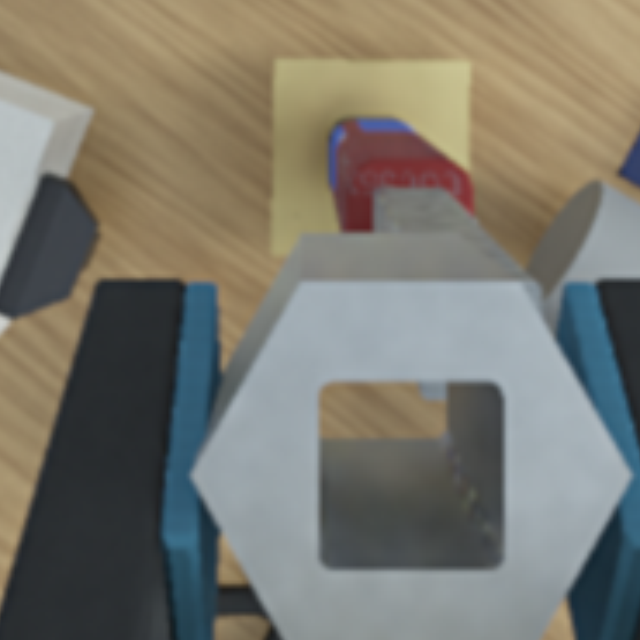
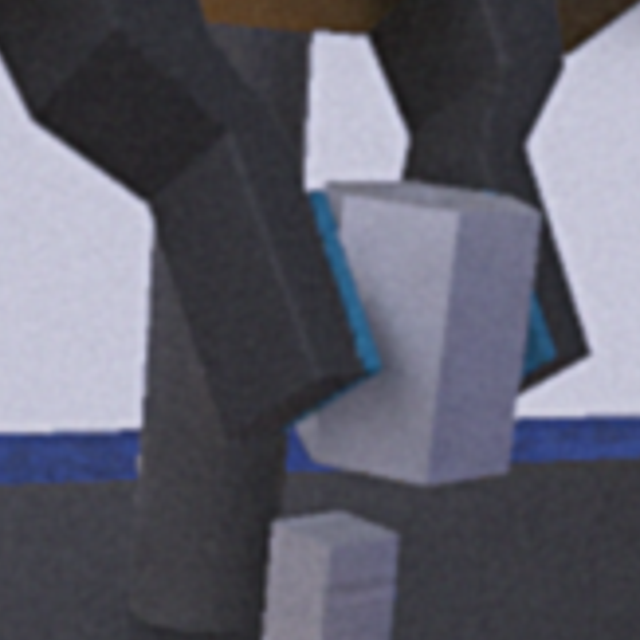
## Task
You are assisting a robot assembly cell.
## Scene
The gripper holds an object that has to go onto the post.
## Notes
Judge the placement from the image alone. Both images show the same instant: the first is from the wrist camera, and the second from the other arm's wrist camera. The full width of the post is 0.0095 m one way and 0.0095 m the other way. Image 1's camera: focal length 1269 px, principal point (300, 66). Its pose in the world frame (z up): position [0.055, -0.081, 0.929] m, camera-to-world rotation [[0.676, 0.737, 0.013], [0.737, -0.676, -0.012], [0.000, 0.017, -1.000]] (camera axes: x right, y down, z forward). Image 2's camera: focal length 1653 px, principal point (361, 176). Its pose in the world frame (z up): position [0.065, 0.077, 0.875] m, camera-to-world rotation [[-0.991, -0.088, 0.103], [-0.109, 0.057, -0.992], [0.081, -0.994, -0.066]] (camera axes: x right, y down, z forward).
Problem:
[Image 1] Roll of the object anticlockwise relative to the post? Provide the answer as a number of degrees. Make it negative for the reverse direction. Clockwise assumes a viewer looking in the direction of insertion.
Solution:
+1

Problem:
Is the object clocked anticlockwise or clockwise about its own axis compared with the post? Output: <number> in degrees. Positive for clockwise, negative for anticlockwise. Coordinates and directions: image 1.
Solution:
-1

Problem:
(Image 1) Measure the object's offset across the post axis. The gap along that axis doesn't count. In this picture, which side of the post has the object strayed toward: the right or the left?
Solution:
It has strayed toward the left.

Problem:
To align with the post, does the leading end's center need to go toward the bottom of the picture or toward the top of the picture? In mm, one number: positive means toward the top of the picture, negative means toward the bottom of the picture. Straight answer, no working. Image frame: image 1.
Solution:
+0.6

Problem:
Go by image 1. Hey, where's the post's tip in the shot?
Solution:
(480, 340)

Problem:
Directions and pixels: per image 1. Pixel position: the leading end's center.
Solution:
(380, 370)

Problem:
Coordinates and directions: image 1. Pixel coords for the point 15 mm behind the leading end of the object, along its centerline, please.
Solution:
(394, 419)

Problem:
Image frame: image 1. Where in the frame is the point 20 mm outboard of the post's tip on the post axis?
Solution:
(524, 414)

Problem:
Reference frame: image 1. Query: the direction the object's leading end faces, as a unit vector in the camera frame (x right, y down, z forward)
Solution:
[0.00, 0.03, 1.00]

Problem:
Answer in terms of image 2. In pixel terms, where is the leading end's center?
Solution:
(399, 452)

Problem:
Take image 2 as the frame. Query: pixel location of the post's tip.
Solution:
(335, 528)

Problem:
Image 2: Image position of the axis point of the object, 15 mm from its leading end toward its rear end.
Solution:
(416, 312)

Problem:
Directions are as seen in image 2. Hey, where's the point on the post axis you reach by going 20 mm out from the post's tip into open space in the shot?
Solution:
(351, 333)

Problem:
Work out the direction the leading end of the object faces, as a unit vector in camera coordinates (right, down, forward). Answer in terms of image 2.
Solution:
[-0.12, 0.99, 0.10]

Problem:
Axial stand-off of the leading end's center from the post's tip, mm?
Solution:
6.9 mm

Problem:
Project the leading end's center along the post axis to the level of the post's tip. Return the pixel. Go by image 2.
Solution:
(393, 517)

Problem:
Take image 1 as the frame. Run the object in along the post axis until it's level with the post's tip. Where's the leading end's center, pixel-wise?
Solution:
(374, 347)
